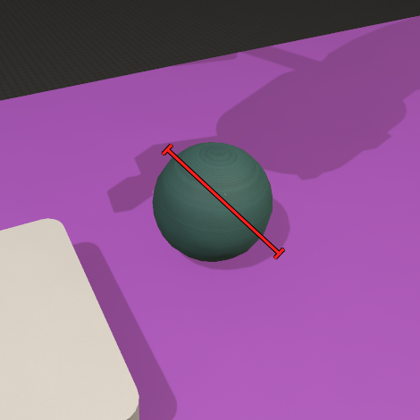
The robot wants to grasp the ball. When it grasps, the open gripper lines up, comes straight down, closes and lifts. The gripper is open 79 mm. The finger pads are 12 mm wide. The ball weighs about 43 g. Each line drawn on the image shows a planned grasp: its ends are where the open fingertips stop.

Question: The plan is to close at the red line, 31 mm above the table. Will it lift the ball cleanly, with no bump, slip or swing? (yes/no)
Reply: yes
